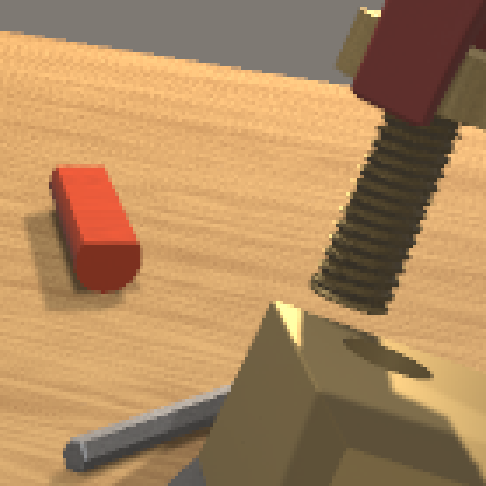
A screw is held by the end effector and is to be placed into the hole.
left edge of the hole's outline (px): (343, 340)

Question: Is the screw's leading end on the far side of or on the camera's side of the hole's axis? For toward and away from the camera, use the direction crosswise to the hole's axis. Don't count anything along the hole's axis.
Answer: far side
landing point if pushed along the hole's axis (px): (339, 317)
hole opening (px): (388, 358)
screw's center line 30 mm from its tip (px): (414, 142)
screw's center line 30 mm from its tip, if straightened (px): (419, 144)
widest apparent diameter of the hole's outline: 96 px
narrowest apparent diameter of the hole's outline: 21 px
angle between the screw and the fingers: 4°
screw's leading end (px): (347, 299)
